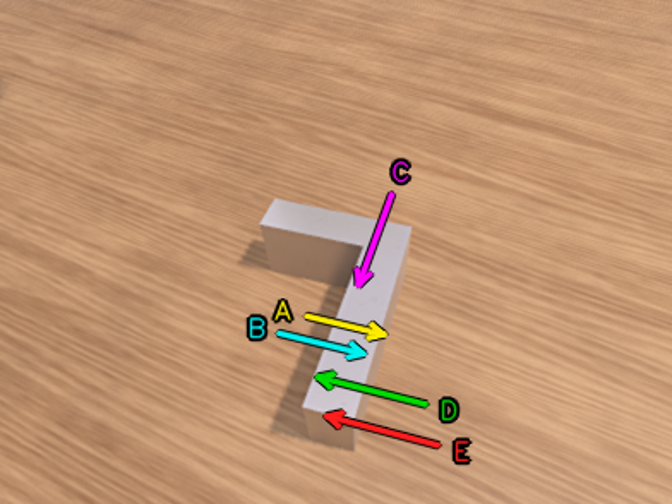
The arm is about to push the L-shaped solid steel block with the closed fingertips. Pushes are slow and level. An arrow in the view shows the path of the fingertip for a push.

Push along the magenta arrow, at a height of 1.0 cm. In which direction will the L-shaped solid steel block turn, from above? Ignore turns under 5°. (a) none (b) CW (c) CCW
a

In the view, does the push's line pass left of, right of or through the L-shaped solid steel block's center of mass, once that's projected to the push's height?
Through it

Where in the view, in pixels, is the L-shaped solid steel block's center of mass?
[348, 296]

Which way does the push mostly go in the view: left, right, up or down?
down

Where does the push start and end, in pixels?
From [391, 194] to [358, 284]
